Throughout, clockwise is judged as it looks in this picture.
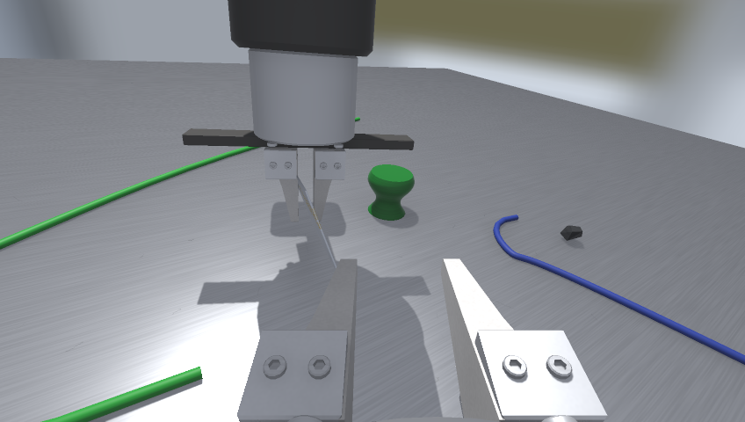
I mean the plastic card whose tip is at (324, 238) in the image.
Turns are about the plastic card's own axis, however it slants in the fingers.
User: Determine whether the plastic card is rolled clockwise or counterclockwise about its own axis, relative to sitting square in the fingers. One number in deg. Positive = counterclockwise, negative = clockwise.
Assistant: 20.2

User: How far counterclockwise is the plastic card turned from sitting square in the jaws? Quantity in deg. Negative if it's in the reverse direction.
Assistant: 20.2
